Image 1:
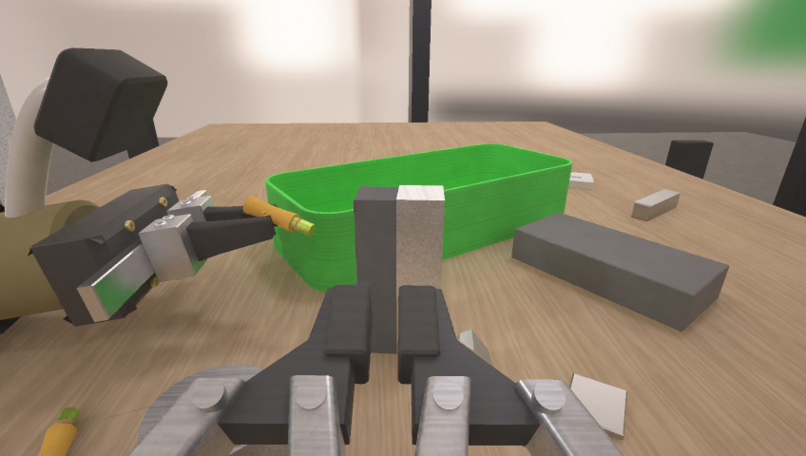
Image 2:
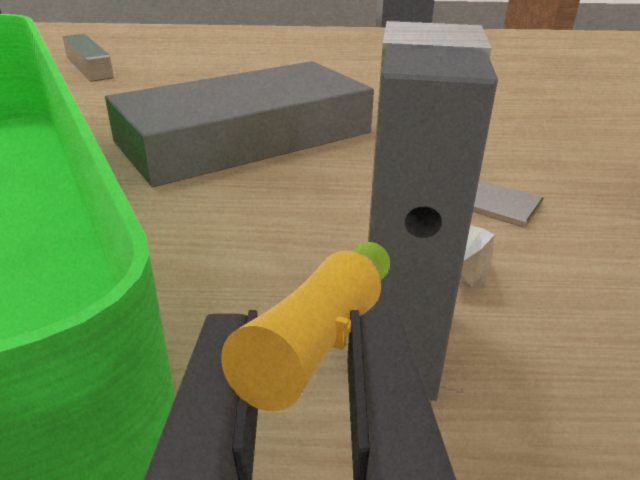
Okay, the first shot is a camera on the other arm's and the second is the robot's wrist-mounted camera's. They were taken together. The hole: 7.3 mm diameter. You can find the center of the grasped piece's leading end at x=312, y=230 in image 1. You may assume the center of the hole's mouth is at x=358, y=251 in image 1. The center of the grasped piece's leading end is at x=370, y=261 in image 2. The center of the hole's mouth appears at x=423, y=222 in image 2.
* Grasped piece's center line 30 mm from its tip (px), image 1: x=259, y=208
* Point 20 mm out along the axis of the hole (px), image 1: x=316, y=250
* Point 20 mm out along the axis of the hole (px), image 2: x=424, y=283
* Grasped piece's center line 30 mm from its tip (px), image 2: x=287, y=343
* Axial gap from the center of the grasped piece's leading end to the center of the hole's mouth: 24.0 mm
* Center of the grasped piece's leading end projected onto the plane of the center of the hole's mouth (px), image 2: x=379, y=189
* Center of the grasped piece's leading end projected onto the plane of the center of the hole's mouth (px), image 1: x=361, y=231

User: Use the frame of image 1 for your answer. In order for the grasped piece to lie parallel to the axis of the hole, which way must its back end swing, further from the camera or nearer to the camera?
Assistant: Nearer

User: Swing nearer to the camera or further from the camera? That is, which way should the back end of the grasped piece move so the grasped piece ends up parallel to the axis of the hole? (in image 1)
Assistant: Nearer

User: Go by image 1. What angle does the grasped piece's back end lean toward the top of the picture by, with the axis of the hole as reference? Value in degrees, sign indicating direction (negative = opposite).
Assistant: 19.8

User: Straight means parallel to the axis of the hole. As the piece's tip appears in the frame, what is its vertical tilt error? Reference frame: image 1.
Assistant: Tip tilted down

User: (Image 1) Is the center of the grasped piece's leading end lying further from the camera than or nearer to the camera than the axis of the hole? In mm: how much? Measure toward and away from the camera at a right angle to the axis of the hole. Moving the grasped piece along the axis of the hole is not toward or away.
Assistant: Further, 5.7 mm

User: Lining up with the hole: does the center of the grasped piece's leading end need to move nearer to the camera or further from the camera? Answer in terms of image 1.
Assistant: Nearer
